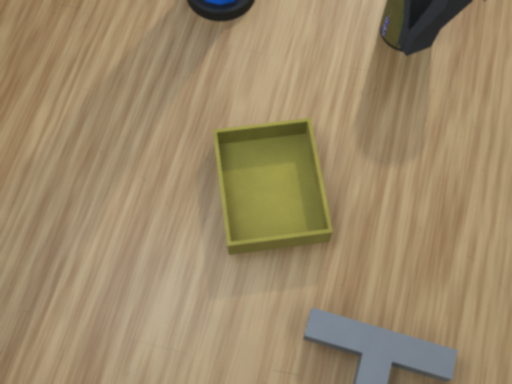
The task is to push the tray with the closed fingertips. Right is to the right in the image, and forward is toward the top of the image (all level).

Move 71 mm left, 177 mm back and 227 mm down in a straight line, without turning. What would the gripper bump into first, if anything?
The T-shaped plastic block
